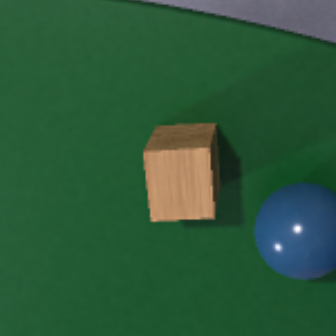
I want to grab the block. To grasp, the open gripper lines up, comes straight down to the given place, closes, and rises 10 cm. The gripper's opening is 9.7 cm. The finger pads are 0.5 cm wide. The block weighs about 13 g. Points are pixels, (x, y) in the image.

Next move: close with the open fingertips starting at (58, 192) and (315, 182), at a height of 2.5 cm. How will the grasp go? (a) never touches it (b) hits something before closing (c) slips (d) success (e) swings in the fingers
d
